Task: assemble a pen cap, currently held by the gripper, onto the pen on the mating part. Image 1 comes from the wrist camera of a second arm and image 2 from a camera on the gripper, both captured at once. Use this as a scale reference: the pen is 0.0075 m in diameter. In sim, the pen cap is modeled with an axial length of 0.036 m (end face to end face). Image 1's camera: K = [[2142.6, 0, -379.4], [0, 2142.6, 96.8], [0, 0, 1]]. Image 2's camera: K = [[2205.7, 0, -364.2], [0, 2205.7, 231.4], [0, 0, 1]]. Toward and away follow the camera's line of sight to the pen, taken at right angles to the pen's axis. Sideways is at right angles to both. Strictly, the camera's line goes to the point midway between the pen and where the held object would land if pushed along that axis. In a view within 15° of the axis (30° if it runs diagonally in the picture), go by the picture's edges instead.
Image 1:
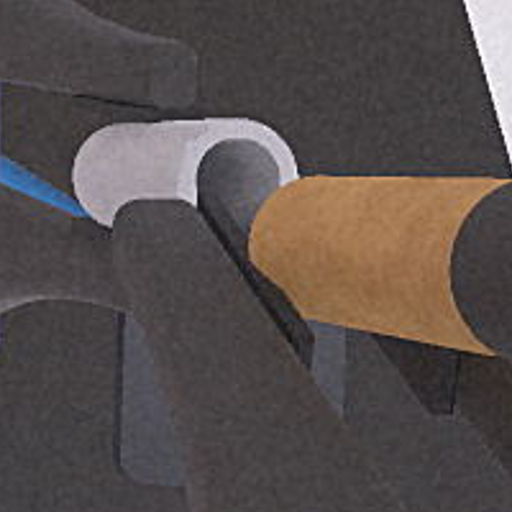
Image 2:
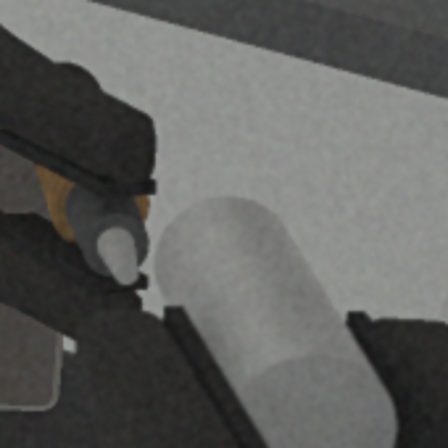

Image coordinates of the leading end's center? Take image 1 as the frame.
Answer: (238, 180)
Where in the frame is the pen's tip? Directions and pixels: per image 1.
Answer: (219, 237)
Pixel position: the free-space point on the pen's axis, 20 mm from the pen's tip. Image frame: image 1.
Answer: (151, 229)
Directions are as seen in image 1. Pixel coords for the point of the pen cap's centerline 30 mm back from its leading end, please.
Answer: (141, 176)
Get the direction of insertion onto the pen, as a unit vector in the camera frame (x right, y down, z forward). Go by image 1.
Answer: [0.04, -0.03, -1.00]
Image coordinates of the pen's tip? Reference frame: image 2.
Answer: (126, 273)
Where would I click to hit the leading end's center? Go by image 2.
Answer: (223, 260)
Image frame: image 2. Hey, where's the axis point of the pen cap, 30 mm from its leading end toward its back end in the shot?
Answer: (293, 398)
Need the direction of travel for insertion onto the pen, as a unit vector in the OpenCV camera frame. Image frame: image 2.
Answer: [0.08, -0.30, 0.95]
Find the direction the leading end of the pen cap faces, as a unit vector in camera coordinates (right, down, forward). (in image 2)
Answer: [0.08, -0.33, 0.94]
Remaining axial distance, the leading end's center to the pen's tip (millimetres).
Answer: 22.9 mm
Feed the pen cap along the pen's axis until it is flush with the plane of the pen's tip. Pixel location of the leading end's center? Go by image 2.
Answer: (183, 185)
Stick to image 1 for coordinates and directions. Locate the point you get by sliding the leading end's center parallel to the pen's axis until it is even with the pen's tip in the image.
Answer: (327, 182)
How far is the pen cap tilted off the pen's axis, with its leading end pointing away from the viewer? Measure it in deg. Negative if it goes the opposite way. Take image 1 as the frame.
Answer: +1
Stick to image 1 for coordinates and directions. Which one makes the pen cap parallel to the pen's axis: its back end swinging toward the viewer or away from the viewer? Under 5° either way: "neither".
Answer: neither
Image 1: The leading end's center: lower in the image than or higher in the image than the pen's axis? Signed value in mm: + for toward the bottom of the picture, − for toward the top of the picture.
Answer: -5.1
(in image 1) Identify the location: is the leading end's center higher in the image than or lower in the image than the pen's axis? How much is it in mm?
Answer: Higher, 5.1 mm
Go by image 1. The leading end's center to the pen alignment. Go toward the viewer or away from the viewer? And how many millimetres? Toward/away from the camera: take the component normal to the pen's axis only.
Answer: Toward, 8.9 mm
